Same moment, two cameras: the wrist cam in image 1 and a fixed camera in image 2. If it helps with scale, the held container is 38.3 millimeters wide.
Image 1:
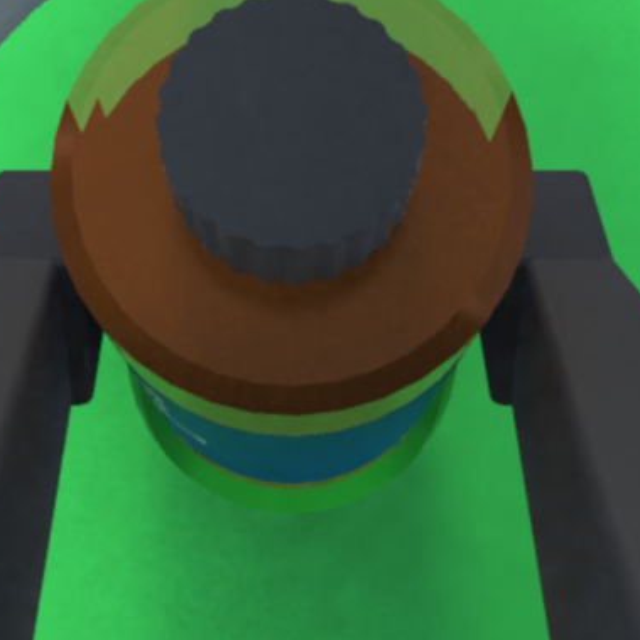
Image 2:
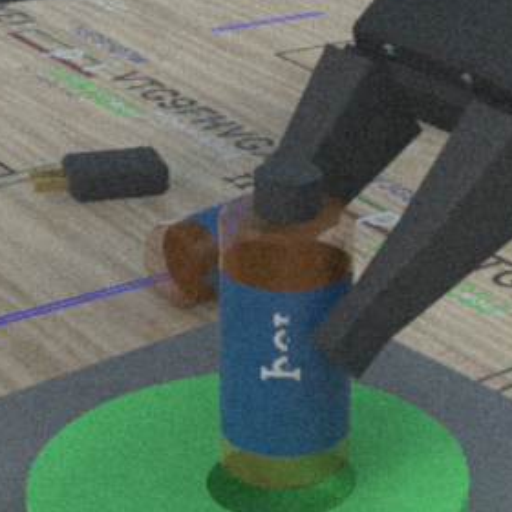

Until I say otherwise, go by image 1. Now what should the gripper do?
It's lined up and straight, so slide it straight in.
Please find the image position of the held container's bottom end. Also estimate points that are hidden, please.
[291, 341]
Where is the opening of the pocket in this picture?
[292, 342]
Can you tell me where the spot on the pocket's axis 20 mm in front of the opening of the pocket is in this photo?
[292, 315]
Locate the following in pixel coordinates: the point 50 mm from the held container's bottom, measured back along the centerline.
[291, 257]
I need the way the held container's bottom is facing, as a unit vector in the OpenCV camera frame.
[0.00, 0.31, 0.95]
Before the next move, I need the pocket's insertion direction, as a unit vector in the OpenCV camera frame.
[0.00, 0.31, 0.95]
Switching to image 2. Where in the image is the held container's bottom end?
[285, 459]
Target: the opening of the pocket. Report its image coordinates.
[282, 480]
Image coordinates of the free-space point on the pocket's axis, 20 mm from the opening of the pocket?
[282, 423]
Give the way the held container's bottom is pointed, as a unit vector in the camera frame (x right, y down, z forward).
[-0.10, 0.91, 0.40]
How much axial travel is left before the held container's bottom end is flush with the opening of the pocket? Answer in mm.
6.9 mm
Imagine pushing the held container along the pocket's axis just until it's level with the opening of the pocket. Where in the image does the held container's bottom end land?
[285, 479]
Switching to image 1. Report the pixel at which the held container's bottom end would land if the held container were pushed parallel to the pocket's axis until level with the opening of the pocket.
[291, 350]
